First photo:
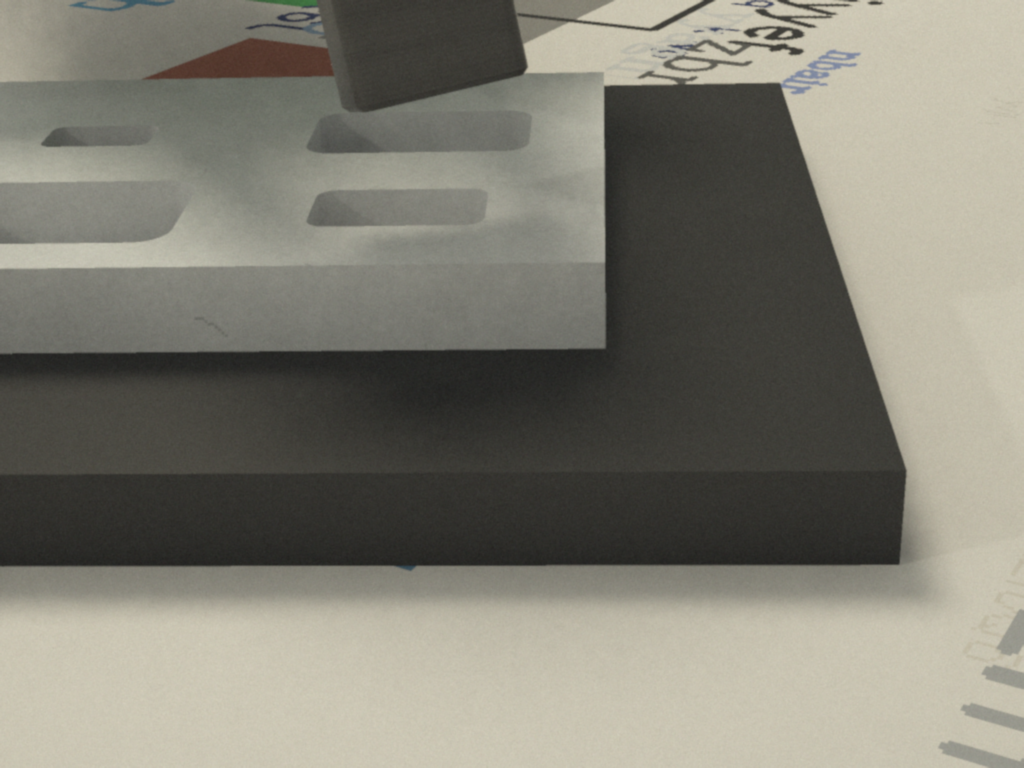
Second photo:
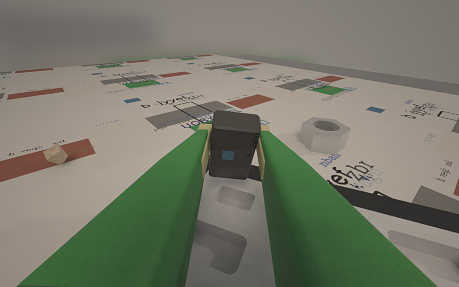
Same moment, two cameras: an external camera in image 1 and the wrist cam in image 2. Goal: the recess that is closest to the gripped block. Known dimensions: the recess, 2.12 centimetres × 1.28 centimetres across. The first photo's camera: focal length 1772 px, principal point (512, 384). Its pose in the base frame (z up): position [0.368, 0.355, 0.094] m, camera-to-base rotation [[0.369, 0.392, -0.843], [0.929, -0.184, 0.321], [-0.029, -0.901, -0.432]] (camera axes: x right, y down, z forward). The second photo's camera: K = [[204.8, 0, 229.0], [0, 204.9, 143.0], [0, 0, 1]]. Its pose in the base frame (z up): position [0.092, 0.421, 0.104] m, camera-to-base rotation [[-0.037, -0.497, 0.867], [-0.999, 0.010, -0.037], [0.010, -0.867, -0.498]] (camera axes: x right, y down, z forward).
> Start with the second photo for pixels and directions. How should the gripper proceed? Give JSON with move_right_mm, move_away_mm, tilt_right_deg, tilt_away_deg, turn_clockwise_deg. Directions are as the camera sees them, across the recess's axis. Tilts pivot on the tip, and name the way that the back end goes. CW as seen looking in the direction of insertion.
{"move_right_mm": 3.8, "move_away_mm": -5.3, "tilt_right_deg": -6, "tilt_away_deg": 16, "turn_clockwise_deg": 21}
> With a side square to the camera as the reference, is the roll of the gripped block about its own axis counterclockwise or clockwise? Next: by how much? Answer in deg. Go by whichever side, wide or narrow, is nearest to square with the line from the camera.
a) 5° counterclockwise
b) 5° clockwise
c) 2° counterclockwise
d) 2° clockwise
a
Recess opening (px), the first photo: (398, 207)
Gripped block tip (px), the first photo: (435, 93)
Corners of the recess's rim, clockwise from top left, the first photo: (319, 190), (489, 188), (483, 224), (303, 226)
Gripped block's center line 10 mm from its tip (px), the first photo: (415, 6)
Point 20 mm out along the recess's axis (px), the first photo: (388, 43)
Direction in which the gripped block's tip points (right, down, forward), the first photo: [0.21, 0.95, 0.21]
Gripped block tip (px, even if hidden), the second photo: (228, 169)
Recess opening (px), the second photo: (234, 197)
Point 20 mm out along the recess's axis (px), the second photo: (235, 168)
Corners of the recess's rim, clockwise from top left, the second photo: (221, 185), (256, 195), (249, 211), (212, 199)
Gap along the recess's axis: 15 mm
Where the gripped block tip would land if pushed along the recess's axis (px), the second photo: (228, 190)
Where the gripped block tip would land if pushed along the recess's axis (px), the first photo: (441, 216)
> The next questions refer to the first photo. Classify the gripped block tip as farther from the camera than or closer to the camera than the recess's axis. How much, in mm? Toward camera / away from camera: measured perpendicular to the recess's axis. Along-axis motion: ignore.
Closer, 4 mm
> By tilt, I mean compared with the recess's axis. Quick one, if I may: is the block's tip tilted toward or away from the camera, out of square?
Toward
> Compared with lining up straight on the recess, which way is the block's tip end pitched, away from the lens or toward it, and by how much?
Toward the lens, 14°
